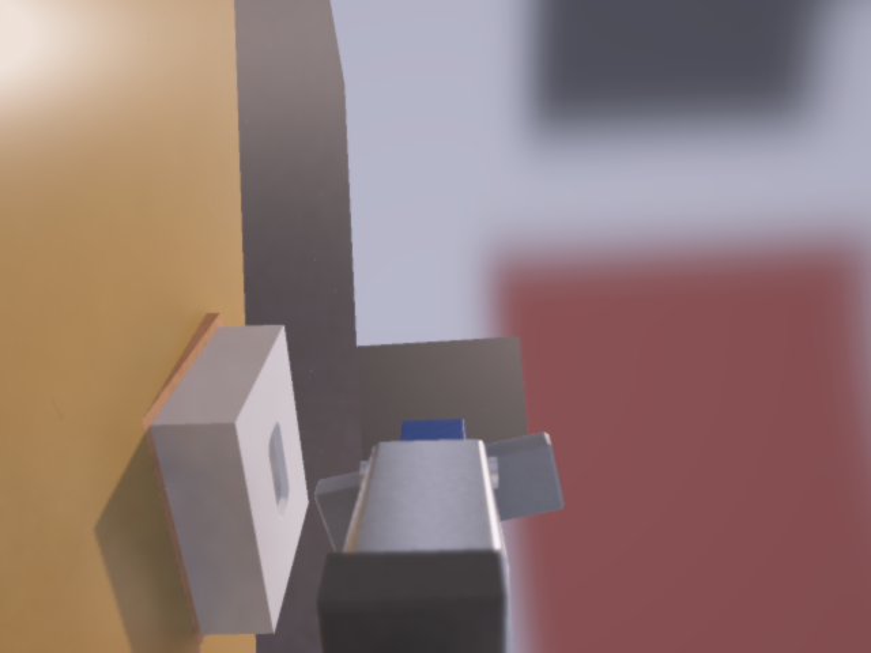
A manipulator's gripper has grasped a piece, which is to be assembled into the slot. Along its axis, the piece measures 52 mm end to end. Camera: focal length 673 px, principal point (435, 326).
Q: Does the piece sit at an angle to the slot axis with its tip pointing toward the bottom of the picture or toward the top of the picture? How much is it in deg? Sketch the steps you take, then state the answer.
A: Tip at (325, 518)
50 mm back along its center line: (547, 471)
If it were straight, that would be at (551, 512)
The difference has a component of 40.9 px toward the top of the picture
At about 4.72 px/mm, that's 40.9 / 4.72 = 8.7 mm
Its rear end leans asin(8.7 / 50) = 10° that way, so its tip points toward the bottom of the picture
=> 10° down

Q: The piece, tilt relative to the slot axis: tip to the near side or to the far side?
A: Far side

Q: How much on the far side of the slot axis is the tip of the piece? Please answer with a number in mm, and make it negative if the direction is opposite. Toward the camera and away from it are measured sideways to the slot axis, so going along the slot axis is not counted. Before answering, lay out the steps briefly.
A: Tip at (325, 518), slot at (279, 470)
Gap along the axis ≈ 11.5 mm
Pushed straight in, it lands at (273, 519)
Its miss has a component of 4.0 px to the near side
Scale that way ≈ 1.09 px/mm
Offset = 4.0 / 1.09 = 3.7 mm
=> -3.7

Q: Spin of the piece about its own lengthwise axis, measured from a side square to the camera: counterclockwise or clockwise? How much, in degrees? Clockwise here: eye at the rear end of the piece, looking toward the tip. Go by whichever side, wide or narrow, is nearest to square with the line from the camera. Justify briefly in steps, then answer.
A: Across its tip, its midline runs from (315, 489) to (335, 545)
Square to the camera, that would run from (320, 483) to (331, 553)
So it's rolled about 34° counterclockwise
=> 34° counterclockwise
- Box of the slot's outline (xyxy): [269, 424, 288, 516]
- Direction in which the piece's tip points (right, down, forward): [-0.97, 0.22, 0.08]
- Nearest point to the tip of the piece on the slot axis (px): (329, 469)
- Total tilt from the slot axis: 12°
